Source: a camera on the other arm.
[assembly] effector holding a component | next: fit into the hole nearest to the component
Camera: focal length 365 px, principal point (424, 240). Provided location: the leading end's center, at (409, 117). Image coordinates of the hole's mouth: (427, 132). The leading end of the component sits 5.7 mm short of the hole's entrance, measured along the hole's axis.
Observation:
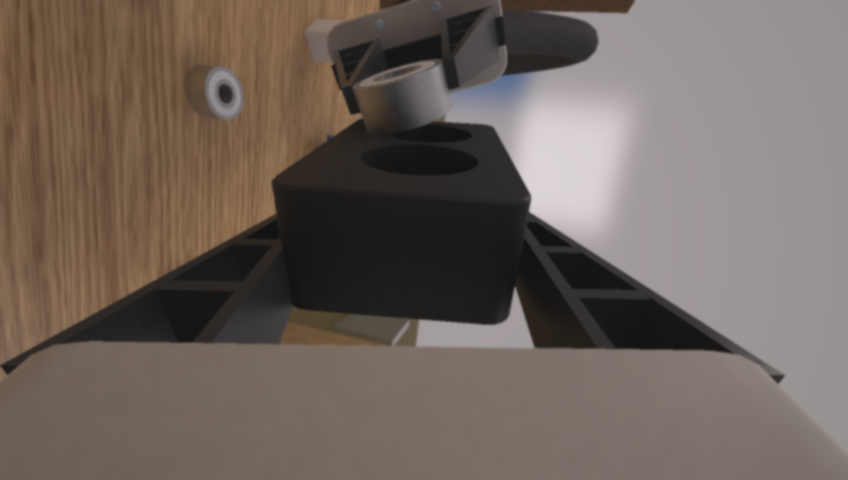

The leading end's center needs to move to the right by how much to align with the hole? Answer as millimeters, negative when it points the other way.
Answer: 8

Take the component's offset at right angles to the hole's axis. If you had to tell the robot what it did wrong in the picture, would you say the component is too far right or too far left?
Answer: I'd say it's too far left.

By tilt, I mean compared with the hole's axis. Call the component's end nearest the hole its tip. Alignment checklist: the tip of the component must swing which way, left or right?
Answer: left

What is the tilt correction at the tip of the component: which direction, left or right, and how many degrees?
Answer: Left, 17°

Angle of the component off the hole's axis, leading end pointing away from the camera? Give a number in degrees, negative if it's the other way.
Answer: 6

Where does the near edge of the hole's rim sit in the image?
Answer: (428, 142)

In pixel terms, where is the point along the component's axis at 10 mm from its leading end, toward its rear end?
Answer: (402, 92)

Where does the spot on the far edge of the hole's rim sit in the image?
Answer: (427, 124)

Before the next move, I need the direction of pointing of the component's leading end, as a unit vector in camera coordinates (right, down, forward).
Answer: [0.25, 0.81, 0.53]

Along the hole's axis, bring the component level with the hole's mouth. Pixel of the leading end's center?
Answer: (408, 131)
